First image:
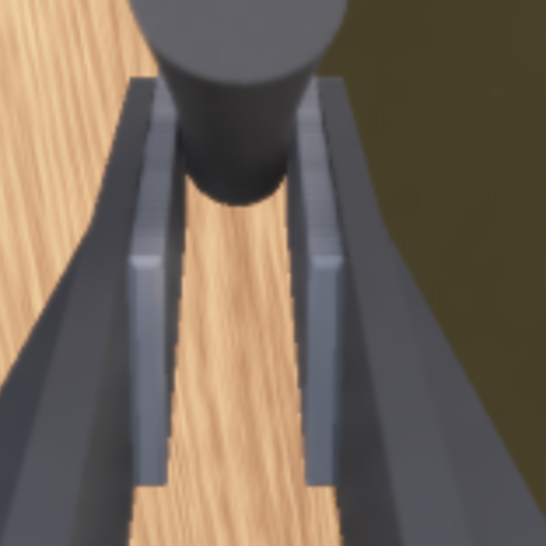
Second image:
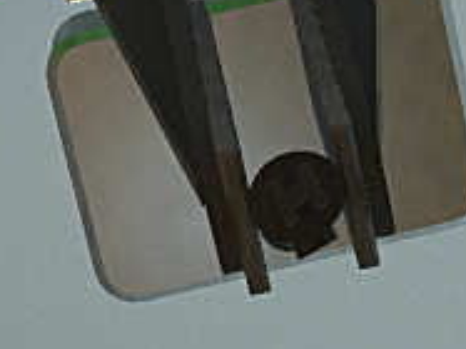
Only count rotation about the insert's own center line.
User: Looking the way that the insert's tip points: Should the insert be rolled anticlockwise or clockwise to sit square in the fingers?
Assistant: Anticlockwise
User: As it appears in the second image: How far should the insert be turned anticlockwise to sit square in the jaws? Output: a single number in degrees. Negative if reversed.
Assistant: -16
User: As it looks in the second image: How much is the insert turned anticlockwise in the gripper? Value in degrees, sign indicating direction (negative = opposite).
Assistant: 16
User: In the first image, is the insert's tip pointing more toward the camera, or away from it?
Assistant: Away
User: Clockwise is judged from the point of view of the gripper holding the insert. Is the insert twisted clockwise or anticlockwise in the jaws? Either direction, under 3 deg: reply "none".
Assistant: Clockwise
